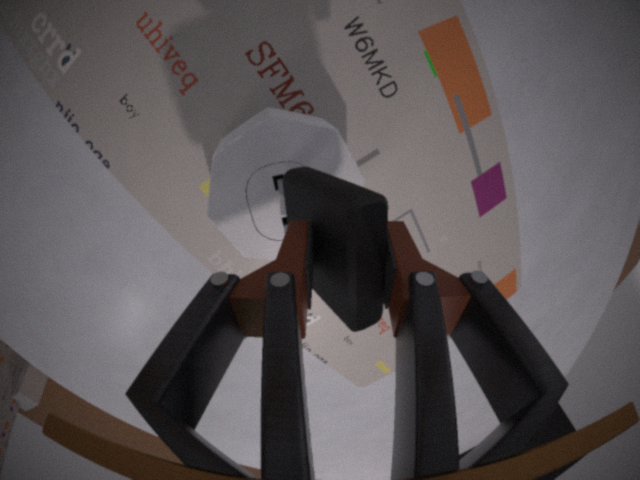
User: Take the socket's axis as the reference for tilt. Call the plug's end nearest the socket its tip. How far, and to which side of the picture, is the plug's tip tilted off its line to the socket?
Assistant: 17° to the left

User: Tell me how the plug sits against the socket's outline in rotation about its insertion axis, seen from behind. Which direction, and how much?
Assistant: Clockwise, 6 degrees

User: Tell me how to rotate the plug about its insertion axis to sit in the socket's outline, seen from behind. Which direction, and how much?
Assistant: Counterclockwise, 6 degrees

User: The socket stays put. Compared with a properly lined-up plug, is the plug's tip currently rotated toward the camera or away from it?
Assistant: The tip is rotated 5° away from the camera.

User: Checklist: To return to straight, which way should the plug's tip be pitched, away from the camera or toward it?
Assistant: The tip should be pitched 5° toward the camera.

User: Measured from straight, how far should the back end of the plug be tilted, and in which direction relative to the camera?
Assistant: 5°, away from the camera
